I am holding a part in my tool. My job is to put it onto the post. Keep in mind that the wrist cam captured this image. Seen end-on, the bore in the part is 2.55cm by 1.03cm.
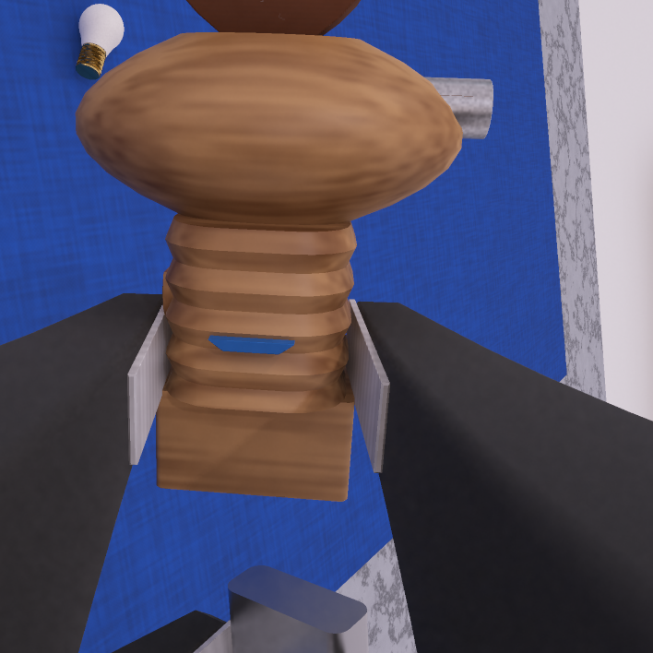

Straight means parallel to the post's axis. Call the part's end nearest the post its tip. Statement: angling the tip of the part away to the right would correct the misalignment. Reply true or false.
true
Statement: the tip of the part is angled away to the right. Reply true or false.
false
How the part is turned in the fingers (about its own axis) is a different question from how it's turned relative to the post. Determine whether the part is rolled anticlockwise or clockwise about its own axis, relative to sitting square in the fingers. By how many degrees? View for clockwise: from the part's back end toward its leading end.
5° clockwise
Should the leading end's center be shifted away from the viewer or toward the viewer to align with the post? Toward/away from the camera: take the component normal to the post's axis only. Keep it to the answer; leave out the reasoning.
toward
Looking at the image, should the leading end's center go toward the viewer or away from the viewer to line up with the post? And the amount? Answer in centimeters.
0.55 cm toward
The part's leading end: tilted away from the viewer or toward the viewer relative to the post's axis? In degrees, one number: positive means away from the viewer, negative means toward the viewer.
5
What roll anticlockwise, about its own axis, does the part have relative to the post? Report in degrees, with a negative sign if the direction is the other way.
35
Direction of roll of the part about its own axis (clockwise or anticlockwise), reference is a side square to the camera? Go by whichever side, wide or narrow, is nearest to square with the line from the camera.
clockwise
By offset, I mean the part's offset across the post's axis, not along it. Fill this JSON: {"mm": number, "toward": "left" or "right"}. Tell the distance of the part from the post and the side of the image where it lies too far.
{"mm": 5.5, "toward": "left"}
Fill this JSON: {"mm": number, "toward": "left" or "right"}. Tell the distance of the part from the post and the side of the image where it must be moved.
{"mm": 5.5, "toward": "right"}
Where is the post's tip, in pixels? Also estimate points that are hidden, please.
(294, 596)
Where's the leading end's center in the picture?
(255, 472)
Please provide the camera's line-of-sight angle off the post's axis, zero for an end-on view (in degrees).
58
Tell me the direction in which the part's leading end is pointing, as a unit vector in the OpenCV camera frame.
[-0.04, 0.95, 0.29]
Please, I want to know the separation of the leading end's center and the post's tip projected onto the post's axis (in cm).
2.08
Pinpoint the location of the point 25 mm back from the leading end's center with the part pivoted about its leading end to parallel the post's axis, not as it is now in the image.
(245, 330)
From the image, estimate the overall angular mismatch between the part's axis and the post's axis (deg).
7
